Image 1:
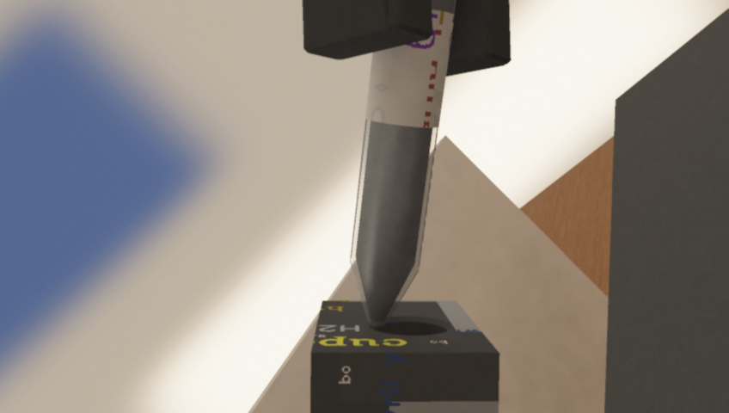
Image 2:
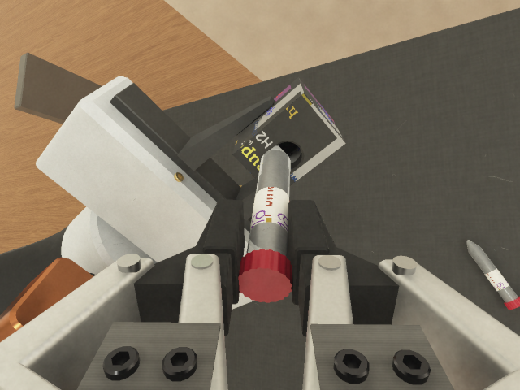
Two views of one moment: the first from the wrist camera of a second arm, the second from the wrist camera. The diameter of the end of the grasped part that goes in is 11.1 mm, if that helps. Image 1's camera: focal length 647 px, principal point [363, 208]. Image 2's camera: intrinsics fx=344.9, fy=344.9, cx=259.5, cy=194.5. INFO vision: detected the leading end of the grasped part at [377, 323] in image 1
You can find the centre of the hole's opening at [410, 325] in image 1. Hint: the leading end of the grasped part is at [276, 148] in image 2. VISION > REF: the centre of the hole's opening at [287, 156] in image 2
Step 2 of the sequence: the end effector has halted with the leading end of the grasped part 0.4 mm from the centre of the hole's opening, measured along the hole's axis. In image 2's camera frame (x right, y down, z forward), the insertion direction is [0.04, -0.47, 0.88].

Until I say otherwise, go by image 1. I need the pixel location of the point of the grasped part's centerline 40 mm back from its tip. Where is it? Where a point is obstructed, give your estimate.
[408, 69]

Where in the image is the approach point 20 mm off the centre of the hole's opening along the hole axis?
[411, 201]

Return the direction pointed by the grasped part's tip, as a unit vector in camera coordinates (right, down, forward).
[-0.11, 0.97, 0.21]

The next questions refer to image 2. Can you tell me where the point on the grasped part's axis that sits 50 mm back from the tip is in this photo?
[268, 240]

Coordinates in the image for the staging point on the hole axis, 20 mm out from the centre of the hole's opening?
[289, 178]

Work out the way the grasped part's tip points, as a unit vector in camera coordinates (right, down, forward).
[0.09, -0.62, 0.78]

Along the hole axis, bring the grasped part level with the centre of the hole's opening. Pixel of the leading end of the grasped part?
[276, 148]

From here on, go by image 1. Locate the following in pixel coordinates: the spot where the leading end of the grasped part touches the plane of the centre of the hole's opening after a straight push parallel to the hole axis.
[377, 326]

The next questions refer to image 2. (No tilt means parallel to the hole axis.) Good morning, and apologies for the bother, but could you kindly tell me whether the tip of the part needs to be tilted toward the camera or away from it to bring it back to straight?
Away

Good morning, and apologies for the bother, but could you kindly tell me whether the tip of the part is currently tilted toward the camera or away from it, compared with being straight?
Toward

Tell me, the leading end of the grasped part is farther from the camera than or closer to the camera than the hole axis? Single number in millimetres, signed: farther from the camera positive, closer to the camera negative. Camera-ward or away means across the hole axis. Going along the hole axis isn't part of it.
-4

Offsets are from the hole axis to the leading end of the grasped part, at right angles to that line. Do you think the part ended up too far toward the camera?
Yes

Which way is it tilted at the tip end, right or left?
right

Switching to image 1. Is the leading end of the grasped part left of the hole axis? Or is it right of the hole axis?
left

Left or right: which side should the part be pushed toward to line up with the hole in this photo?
right

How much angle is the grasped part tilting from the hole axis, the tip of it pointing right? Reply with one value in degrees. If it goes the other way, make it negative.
-6.4

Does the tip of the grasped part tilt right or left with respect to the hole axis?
left
